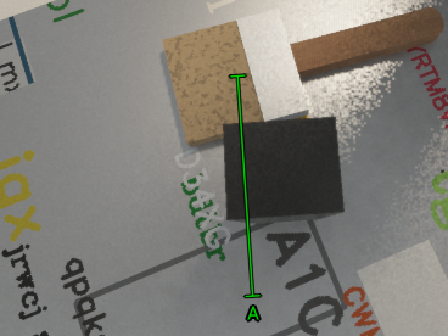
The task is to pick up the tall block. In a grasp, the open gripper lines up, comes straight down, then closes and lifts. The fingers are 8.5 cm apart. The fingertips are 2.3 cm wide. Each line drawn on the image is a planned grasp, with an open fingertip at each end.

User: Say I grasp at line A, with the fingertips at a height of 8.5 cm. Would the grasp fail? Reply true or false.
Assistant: false
